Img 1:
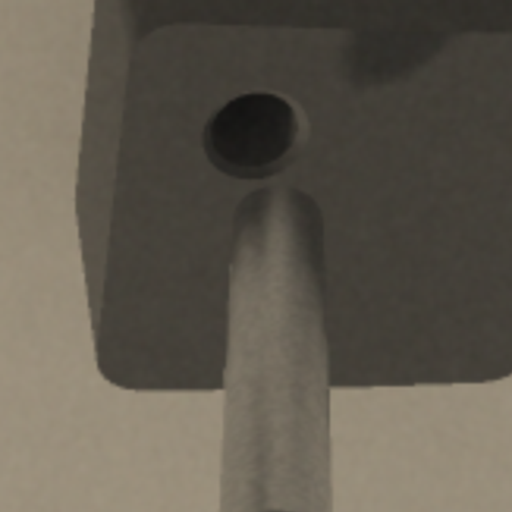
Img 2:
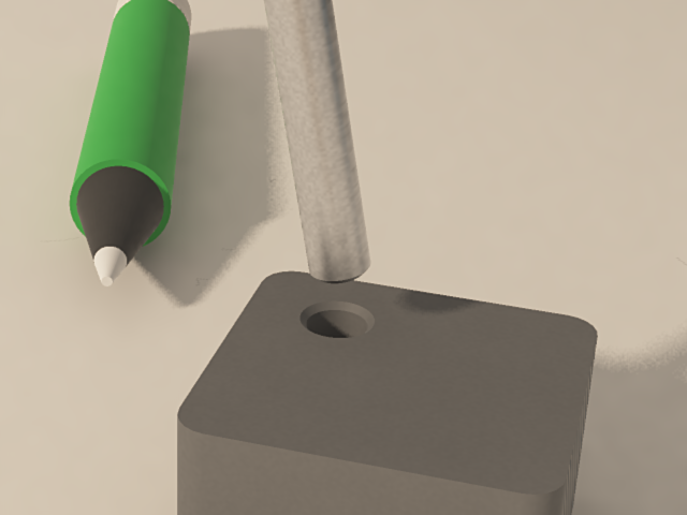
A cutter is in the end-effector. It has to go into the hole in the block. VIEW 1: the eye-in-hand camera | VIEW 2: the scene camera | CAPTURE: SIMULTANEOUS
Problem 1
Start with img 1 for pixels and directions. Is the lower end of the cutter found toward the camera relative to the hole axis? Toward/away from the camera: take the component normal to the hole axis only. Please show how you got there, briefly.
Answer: Img 1: leading end at [277, 216], hole at [256, 135]
Img 2: leading end at [340, 271], hole at [337, 319]
Let g be the gap along the axis, d the offset away from img 1's camera, and s the offset to the right in img 1
s ≈ -0.4 mm
In img 1 it looks 7.7 mm out along the axis: 0.57 g + 0.82 d = 7.7
In img 2 it looks 6.3 mm out along the axis: 0.87 g - 0.48 d + 0.08 s = 6.3
Solving: g = 9.0 mm, d = 3.1 mm
Answer: no

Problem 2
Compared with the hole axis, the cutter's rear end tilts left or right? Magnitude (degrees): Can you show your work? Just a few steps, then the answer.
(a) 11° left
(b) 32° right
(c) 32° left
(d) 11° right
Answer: Leading end at [277, 216]
30 mm back along its center line: [276, 450]
If it were straight, that would be at [351, 442]
The difference has a component of 73.5 px left
At about 13.29 px/mm, that's 73.5 / 13.29 = 5.5 mm
Its rear end leans asin(5.5 / 30) = 11° that way, so its leading end points right
Answer: a
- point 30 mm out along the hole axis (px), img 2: [348, 114]
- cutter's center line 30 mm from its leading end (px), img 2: [307, 57]
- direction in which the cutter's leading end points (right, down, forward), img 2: [0.14, 0.88, 0.45]
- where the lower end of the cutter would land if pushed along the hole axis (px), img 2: [337, 331]
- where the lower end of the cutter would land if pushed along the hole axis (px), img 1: [260, 162]

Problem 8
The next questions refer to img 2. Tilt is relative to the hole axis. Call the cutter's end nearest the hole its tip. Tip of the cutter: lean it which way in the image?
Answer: Left

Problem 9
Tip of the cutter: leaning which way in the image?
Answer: Right
